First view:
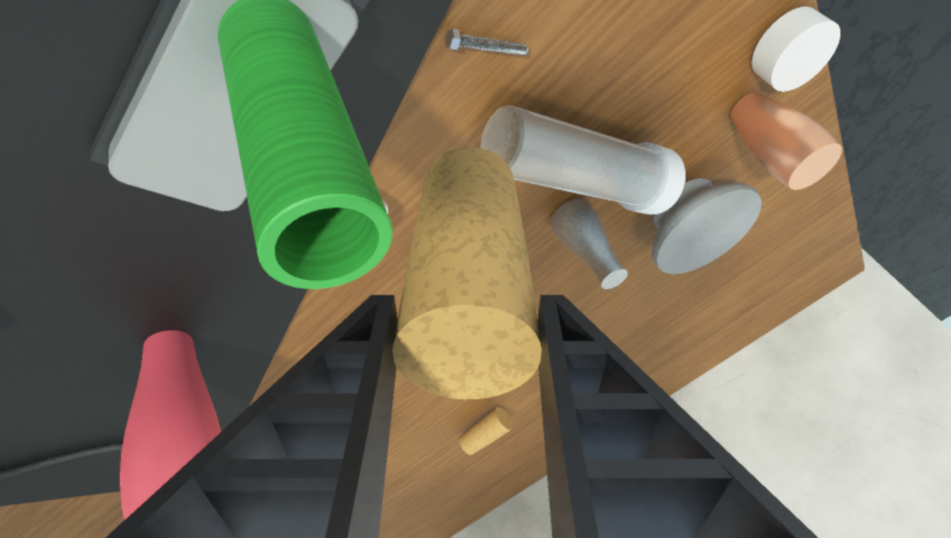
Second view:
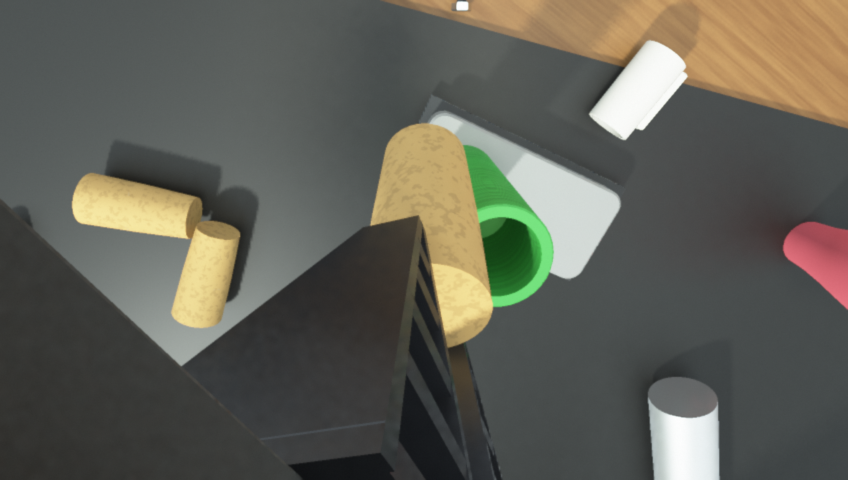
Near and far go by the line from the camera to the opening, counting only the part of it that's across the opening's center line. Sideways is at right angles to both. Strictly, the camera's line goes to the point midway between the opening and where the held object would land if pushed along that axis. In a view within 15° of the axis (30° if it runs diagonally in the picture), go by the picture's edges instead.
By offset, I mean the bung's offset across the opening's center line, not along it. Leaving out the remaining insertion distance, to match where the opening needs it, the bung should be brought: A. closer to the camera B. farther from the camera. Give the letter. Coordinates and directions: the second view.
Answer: B
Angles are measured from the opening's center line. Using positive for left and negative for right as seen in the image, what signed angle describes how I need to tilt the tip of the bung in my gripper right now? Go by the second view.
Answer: 10°
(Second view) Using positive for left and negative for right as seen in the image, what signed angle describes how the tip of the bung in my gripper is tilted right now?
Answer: -10°
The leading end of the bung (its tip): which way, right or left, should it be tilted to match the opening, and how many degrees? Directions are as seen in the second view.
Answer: Left, 10°
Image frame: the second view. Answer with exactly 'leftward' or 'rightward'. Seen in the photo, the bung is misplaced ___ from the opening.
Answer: leftward
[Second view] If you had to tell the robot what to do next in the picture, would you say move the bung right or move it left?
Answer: I'd say move it right.
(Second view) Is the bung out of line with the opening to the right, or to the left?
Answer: left
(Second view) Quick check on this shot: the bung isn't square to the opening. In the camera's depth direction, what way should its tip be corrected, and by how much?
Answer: Away from the camera, 21°
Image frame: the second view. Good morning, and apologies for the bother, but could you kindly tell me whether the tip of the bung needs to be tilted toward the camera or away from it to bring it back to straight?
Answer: Away
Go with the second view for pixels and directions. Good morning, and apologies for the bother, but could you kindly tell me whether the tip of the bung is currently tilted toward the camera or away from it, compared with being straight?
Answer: Toward
